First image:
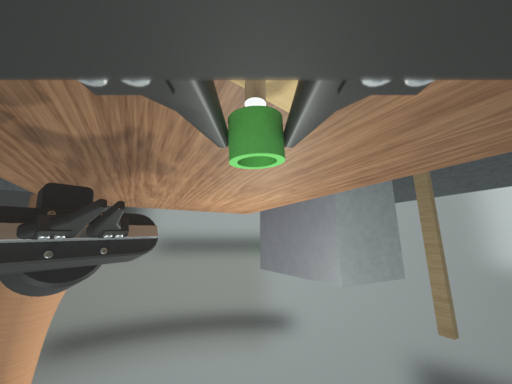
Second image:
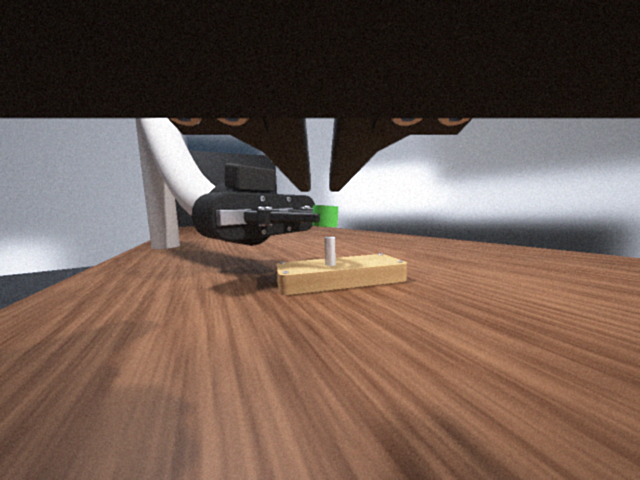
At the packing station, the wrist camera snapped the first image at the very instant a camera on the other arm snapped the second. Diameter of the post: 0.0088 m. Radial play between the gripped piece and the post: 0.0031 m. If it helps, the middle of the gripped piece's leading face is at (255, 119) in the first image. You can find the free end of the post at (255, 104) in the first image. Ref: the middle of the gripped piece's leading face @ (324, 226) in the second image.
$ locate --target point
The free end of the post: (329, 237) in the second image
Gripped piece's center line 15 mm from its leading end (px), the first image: (256, 156)
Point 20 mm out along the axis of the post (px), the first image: (255, 149)
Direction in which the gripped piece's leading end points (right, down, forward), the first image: [-0.05, -0.99, 0.14]
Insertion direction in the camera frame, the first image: [0.00, -0.98, 0.22]
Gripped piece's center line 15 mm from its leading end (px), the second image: (325, 208)
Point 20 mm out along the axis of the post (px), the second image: (328, 213)
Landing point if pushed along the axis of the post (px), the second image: (325, 237)
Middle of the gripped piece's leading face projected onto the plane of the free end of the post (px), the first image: (255, 97)
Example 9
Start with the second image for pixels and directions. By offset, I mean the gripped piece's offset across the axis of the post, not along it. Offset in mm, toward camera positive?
-2 mm
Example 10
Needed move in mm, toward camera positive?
2 mm
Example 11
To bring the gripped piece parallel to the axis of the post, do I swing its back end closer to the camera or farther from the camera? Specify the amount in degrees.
Farther, 0.2°
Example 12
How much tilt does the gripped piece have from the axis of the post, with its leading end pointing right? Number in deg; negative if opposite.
-5.2
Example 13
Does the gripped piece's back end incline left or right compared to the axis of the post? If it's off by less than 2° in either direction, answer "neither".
Right
